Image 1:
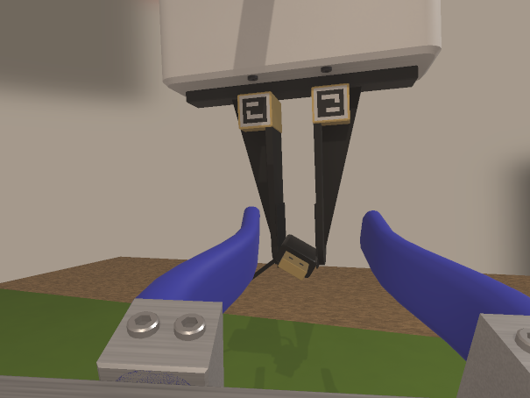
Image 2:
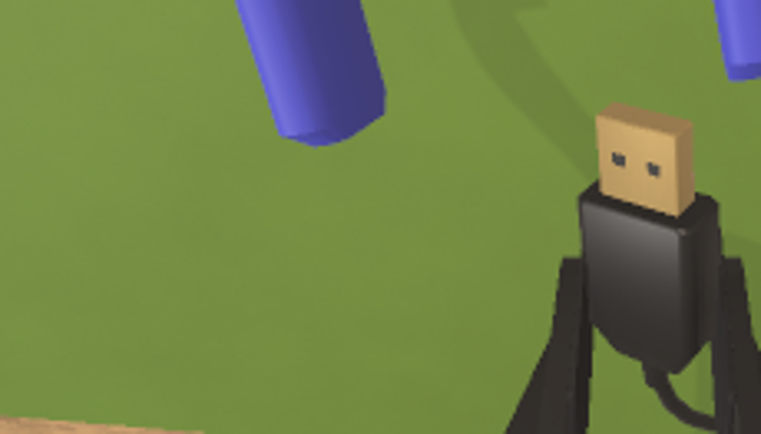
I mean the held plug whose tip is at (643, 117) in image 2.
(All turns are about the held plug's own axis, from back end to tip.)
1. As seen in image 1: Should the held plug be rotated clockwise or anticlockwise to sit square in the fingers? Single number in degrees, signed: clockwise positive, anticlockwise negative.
-31
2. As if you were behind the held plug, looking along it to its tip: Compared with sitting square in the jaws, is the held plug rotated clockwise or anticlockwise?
anticlockwise
